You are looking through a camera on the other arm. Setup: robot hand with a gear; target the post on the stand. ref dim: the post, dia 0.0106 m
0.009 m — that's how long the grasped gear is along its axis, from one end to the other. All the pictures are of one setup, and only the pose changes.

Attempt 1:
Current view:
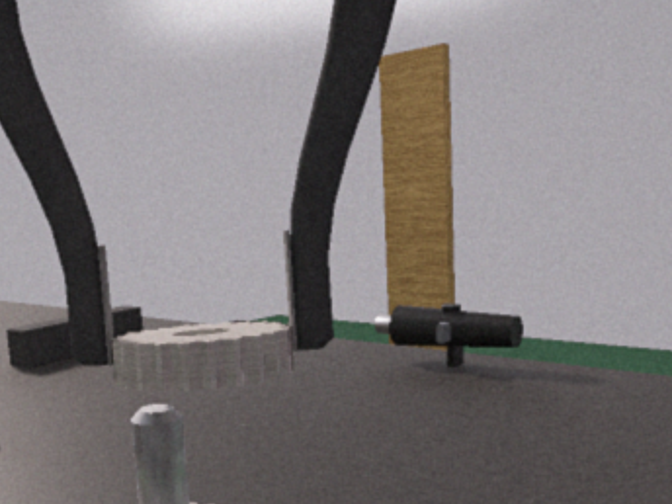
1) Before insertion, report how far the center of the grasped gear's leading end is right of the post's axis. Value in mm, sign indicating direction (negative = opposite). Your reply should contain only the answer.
10

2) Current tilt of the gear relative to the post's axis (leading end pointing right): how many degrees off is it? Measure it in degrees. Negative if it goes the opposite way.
0

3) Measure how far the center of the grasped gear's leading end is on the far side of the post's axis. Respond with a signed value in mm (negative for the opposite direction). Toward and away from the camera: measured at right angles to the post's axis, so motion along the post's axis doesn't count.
-2
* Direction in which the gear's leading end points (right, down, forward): [0.08, 0.99, 0.11]
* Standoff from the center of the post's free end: 7 mm

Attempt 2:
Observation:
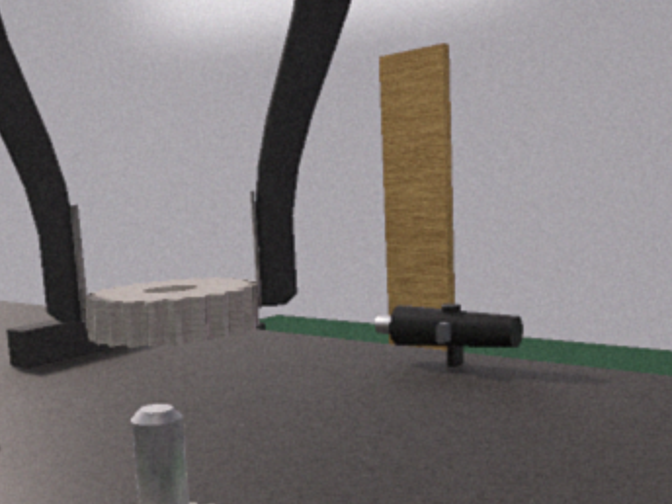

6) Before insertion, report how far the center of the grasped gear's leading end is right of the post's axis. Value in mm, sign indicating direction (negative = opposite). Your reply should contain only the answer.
5

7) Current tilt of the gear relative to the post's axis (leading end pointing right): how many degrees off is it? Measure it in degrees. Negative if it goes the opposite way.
0

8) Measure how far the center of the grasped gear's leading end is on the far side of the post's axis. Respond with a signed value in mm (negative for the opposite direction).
7
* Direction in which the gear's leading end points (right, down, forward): [0.08, 0.98, 0.18]
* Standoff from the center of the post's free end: 15 mm

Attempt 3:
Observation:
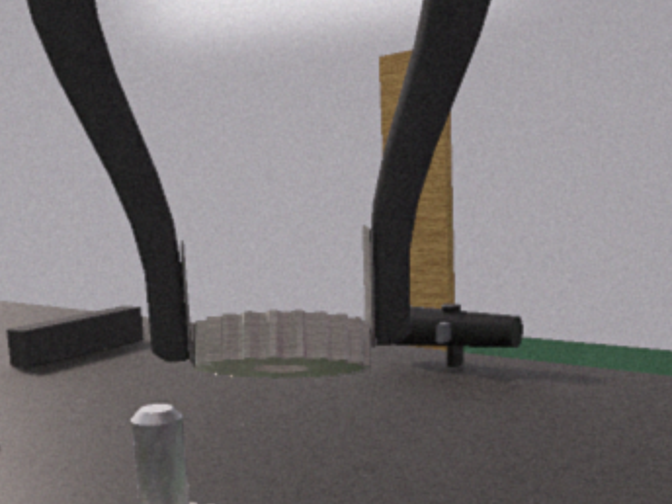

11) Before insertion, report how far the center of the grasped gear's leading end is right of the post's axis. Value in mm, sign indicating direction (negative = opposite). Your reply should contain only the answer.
26

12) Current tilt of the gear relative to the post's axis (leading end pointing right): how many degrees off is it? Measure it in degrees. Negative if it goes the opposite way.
-5
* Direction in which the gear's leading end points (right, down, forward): [-0.01, 0.99, -0.15]
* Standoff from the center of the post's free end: 6 mm
